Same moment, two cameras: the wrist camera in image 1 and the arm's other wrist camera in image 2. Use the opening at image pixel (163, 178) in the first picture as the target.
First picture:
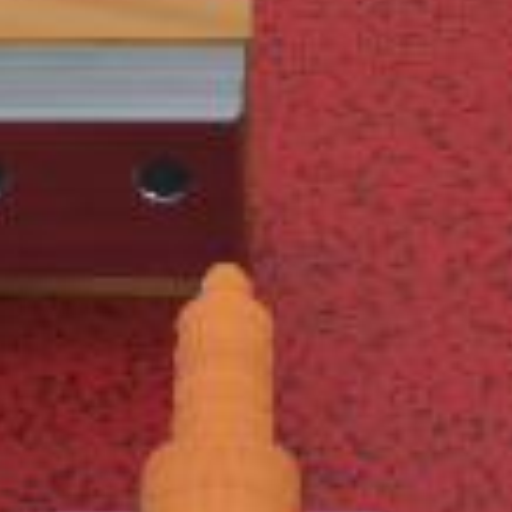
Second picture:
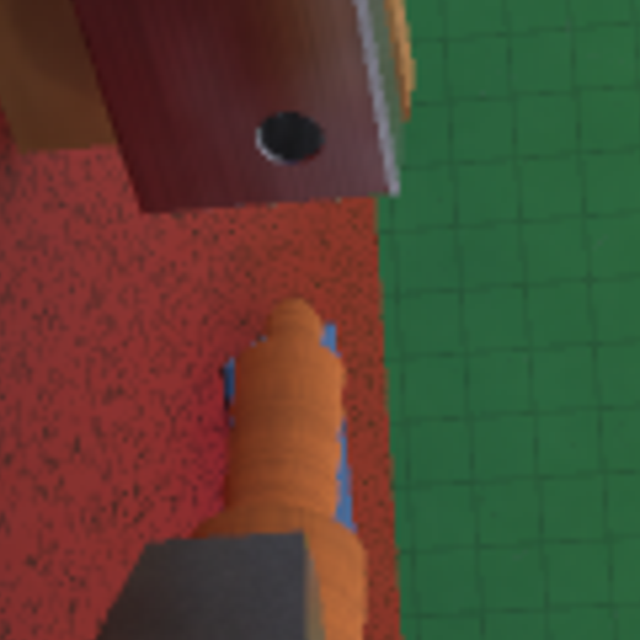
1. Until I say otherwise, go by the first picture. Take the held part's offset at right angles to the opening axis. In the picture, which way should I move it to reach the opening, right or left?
left
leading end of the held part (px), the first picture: [226, 273]
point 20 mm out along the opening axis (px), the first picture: [152, 318]
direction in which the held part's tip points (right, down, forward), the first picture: [-0.01, -0.71, 0.70]
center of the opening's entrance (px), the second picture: [290, 138]
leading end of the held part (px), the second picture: [294, 310]
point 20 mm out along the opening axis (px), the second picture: [275, 308]
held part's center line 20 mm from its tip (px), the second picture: [279, 502]
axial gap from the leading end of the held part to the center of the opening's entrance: 14 mm
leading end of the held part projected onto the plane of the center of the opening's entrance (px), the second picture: [303, 196]
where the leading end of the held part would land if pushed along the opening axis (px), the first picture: [228, 179]
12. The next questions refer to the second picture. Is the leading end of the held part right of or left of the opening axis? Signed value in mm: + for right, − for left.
2
